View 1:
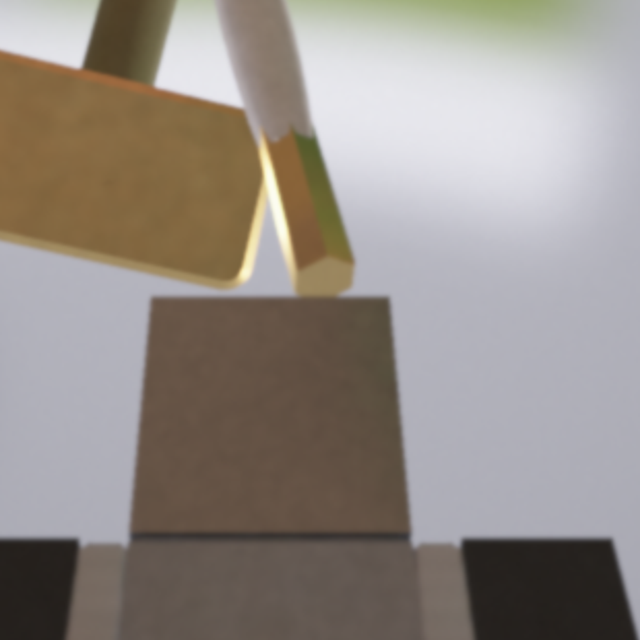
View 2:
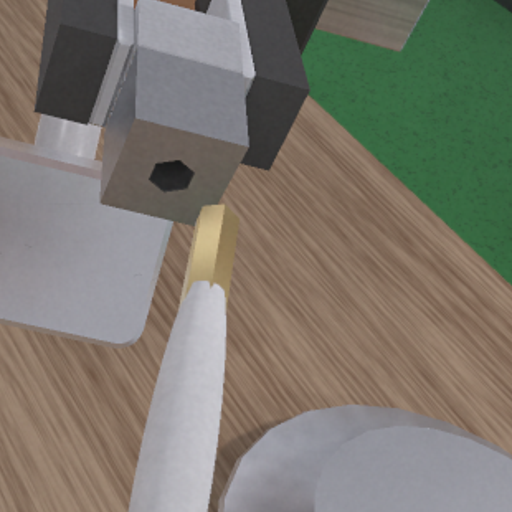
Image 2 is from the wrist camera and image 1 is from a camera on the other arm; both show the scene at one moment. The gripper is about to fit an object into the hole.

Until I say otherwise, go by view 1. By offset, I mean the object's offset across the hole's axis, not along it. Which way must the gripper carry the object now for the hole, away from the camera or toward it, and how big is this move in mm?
Toward the camera, 4.3 mm.
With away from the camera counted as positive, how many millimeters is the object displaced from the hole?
4.3 mm
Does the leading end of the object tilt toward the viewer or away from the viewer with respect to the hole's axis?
toward
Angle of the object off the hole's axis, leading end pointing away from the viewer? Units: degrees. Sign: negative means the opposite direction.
-3
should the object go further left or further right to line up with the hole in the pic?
further left
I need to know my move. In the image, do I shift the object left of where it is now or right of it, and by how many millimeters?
Left of it, 3.6 mm
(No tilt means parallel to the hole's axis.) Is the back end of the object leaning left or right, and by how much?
Left, 10°
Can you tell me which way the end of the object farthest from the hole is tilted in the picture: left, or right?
Left
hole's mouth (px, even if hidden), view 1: (270, 369)
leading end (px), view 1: (325, 279)
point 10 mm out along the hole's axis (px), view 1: (270, 233)
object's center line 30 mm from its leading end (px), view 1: (252, 13)
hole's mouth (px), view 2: (171, 176)
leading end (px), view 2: (217, 219)
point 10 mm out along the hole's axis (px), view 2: (171, 240)
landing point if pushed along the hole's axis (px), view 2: (215, 158)
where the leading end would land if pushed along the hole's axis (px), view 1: (331, 410)
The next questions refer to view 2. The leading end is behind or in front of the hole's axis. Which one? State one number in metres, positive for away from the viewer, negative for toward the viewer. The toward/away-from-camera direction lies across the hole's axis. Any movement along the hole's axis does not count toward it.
-0.0026
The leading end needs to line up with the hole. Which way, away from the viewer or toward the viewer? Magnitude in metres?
away, 0.0026 m
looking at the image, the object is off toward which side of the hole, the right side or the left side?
the right side
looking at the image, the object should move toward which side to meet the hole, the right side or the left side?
the left side
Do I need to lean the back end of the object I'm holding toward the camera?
No.
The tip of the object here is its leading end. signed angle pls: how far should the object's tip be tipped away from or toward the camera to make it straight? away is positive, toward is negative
-7°
